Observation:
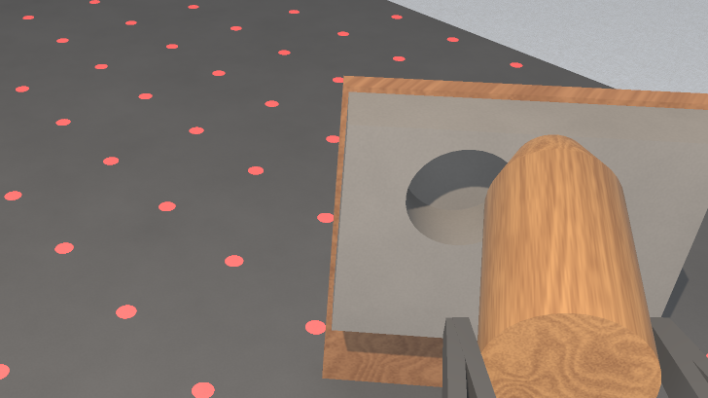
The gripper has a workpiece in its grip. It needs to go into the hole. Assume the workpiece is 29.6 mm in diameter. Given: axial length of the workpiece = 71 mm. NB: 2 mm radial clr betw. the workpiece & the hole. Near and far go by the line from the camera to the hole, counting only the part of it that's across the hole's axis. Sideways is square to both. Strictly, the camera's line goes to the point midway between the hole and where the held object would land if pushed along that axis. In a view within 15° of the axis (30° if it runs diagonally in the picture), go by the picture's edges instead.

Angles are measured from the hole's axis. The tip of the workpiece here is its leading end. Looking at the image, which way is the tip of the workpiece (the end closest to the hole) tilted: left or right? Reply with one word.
right
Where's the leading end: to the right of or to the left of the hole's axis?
right
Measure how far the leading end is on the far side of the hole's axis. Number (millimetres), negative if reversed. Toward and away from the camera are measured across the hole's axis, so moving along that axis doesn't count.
-22.1
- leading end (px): (549, 167)
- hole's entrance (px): (463, 199)
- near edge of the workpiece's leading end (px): (542, 135)
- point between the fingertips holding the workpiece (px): (554, 326)
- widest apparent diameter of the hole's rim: 117 px
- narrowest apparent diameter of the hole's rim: 94 px
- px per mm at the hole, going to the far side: 2.8
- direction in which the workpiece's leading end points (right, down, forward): [0.24, -0.60, 0.77]
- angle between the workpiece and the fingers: 14°
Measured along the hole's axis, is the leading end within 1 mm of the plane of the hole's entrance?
no
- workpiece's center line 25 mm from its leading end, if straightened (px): (571, 227)
